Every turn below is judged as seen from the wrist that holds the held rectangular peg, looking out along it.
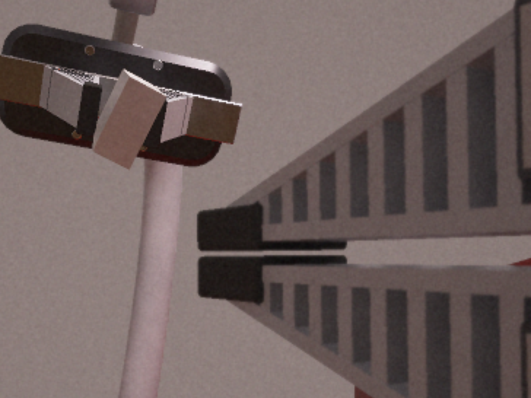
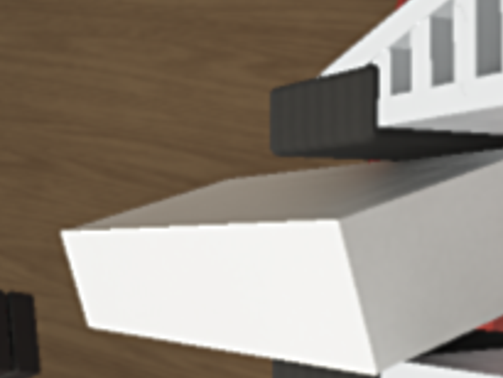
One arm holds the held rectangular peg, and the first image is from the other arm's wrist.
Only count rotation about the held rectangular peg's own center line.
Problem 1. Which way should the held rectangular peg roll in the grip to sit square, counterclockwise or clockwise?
Clockwise
